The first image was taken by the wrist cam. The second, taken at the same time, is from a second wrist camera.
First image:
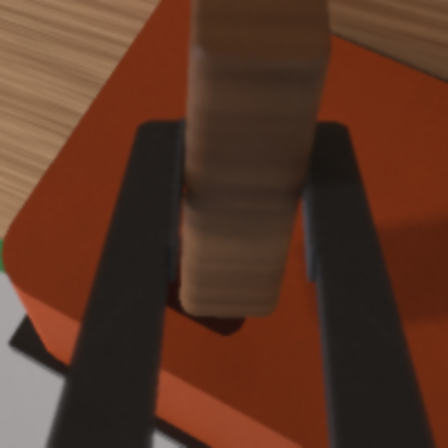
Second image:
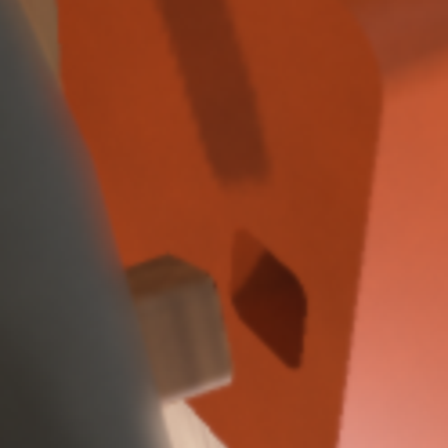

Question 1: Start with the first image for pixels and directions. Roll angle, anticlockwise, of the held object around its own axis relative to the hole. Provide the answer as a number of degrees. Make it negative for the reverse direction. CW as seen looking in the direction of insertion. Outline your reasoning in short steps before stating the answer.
Across its tip, its midline runs from [186, 269] to [272, 271]
Matched to the hole, that would run from [191, 251] to [268, 290]
So it's rolled about 26° anticlockwise
So: 26
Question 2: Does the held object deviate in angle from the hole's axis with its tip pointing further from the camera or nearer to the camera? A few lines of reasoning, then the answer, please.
Tip at [229, 270]
50 mm back along its center line: [255, 51]
If it were straight, that would be at [231, 95]
The difference has a component of 44.8 px further from the camera
At about 8.88 px/mm, that's 44.8 / 8.88 = 5.0 mm
Its tail end leans asin(5.0 / 50) = 6° that way, so its tip points nearer to the camera
So: Nearer
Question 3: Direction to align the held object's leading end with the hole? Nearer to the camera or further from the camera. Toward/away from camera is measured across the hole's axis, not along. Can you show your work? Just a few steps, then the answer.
The first image: tip at [229, 270], hole at [213, 275]
The second image: tip at [201, 316], hole at [266, 298]
Let g be the gap along the axis, d the offset away from the first image's camera, and s the offset to the right in the first image
s ≈ 2.3 mm
In the first image it looks 0.5 mm out along the axis: 0.32 g + 0.95 d - 0.02 s = 0.5
In the second image it looks 7.2 mm out along the axis: 0.89 g + 0.43 d - 0.17 s = 7.2
Solving: g = 9.9 mm, d = -2.7 mm
So: Further
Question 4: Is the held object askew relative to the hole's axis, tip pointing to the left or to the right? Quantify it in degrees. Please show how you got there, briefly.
Tip at [229, 270]
50 mm back along its center line: [255, 51]
If it were straight, that would be at [231, 95]
The difference has a component of 25.9 px to the right
At about 10.1 px/mm, that's 25.9 / 10.1 = 2.6 mm
Its tail end leans asin(2.6 / 50) = 3° that way, so its tip points to the left
So: Left, 3°
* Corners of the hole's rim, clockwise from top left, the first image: [194, 213], [277, 254], [234, 343], [148, 297]
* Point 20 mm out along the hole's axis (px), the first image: [212, 224]
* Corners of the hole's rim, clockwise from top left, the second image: [233, 217], [309, 288], [299, 379], [228, 308]
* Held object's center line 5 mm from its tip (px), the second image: [161, 330]
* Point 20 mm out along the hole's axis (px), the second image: [117, 366]
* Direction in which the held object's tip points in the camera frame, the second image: [0.92, -0.31, 0.22]
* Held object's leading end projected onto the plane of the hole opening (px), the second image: [275, 283]
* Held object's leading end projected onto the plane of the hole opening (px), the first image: [229, 293]
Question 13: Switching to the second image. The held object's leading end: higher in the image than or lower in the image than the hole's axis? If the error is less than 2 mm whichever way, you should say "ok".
ok
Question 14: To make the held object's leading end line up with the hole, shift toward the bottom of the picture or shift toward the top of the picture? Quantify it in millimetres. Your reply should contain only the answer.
Down, 1.2 mm
